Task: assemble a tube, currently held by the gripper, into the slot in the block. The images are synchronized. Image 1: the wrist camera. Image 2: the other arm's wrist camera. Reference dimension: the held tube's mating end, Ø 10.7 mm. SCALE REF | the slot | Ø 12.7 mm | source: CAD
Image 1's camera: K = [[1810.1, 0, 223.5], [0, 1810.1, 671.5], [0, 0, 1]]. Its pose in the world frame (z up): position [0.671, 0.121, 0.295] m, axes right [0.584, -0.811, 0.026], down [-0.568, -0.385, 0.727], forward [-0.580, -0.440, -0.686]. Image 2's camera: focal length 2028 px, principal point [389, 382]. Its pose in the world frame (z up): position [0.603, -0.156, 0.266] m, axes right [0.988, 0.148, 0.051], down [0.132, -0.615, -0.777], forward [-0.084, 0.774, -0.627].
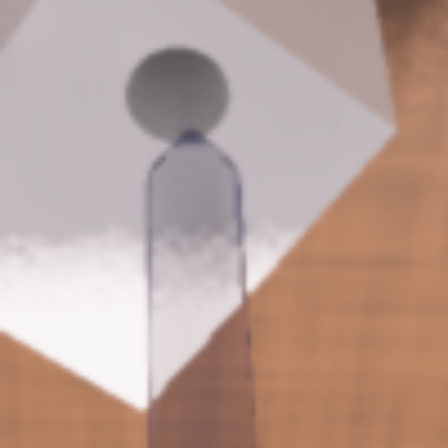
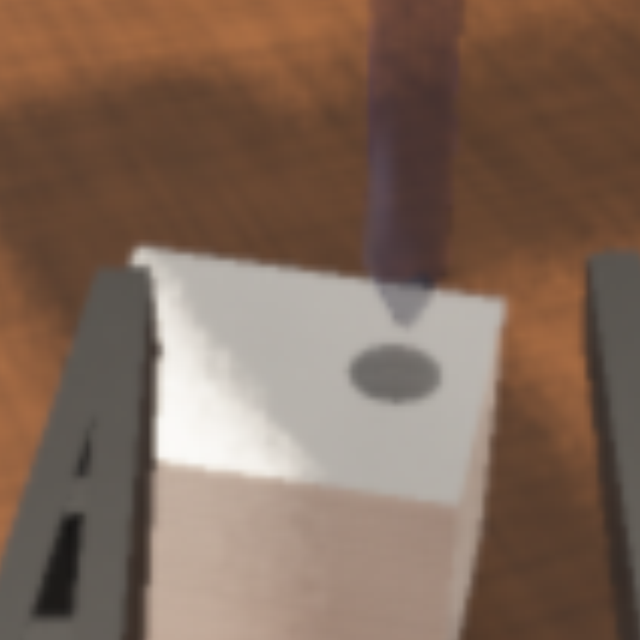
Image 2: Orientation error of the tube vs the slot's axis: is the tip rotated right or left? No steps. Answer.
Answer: Right

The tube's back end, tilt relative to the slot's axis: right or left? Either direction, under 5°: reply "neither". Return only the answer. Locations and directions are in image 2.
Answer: neither

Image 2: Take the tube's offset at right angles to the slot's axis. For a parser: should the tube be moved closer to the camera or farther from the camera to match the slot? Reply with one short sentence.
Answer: It should be moved farther from the camera.
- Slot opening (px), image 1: [177, 96]
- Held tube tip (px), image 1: [192, 138]
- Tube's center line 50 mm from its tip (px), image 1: [201, 420]
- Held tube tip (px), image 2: [405, 321]
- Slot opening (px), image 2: [395, 373]
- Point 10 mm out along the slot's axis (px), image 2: [399, 314]
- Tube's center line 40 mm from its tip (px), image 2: [414, 57]
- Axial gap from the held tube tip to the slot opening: 9.9 mm
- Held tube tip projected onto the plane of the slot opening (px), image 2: [400, 380]
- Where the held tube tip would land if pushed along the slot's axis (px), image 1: [190, 95]
